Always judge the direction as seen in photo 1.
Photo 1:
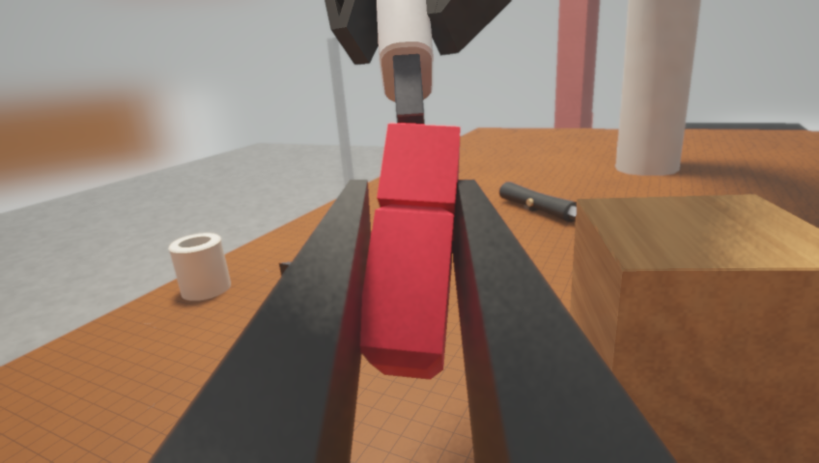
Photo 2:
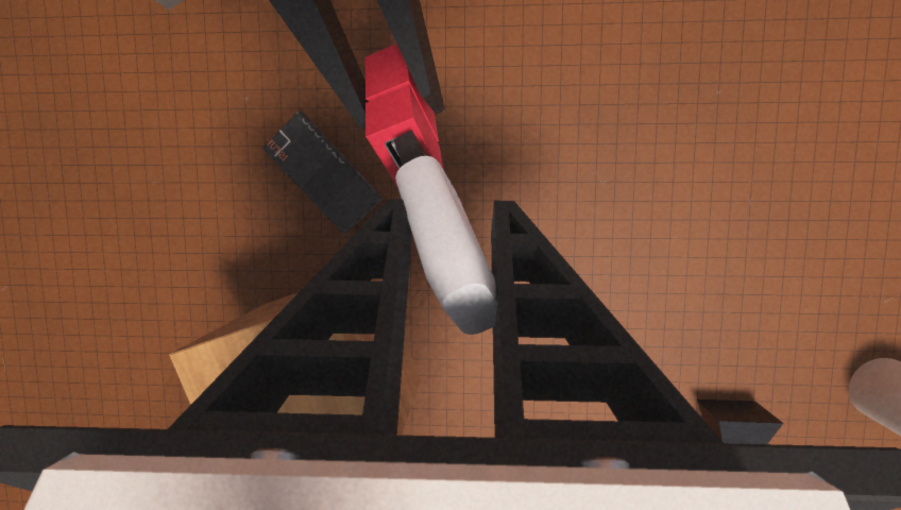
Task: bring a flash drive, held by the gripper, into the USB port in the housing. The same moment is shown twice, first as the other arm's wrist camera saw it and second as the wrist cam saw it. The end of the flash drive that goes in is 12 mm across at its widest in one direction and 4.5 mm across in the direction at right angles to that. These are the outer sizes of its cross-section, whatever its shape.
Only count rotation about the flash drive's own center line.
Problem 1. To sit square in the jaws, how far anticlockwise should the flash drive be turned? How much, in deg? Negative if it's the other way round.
24
